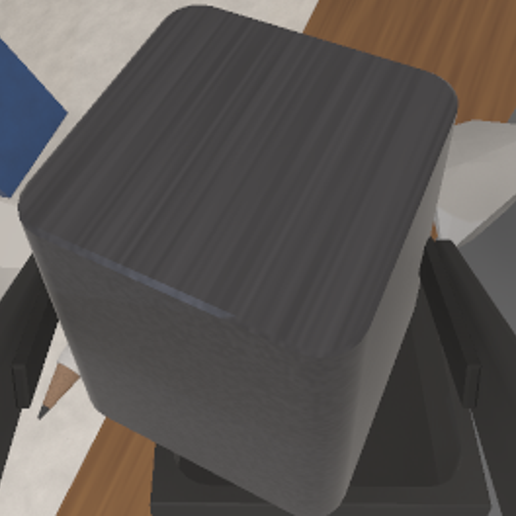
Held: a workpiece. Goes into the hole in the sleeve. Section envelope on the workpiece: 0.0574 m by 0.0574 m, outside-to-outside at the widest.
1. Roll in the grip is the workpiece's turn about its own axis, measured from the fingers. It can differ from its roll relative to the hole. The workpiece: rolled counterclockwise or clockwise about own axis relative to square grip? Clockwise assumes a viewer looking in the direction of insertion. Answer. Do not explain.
Clockwise
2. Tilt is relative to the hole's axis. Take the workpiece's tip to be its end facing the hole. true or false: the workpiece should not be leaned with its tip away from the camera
true
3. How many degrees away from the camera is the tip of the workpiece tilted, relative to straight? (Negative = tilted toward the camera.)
5°
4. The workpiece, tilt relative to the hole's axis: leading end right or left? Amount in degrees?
2° right
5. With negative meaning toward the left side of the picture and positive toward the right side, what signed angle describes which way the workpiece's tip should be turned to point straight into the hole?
-2°
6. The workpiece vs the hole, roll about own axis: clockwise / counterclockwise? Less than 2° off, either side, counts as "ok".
Clockwise
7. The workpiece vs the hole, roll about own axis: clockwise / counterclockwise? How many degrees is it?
26° clockwise
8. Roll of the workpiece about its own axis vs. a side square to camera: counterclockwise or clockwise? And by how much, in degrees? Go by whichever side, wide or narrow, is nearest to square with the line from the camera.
28° clockwise
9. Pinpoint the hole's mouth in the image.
(310, 349)
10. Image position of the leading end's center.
(257, 339)
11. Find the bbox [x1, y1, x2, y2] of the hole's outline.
[169, 241, 469, 486]
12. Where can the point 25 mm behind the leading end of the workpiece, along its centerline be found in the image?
(254, 279)
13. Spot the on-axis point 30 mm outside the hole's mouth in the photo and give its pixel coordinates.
(320, 265)
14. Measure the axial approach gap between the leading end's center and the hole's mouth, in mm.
3.2
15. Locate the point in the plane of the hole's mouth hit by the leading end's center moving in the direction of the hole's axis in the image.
(257, 347)
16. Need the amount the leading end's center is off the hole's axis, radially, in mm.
11.8
